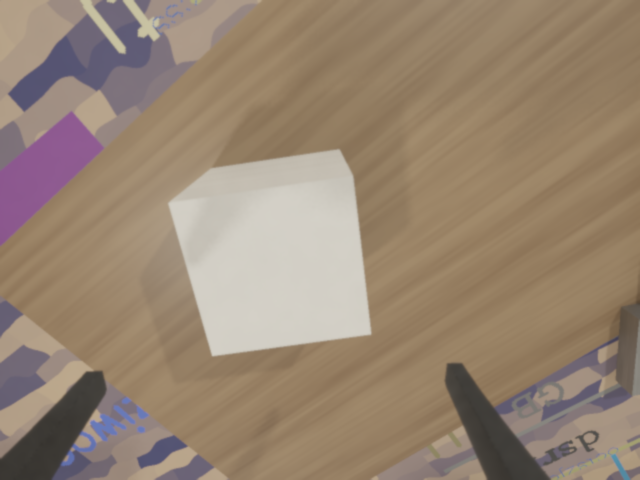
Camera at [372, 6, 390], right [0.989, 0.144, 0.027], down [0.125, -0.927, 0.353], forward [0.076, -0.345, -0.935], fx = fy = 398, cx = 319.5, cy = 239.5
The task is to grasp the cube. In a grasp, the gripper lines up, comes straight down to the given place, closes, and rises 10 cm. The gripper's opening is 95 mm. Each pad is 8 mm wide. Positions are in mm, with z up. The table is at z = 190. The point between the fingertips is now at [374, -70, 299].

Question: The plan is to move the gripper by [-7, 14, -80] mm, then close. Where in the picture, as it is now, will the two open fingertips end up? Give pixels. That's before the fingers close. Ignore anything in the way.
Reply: [173, 233] and [383, 230]

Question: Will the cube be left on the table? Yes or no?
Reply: No
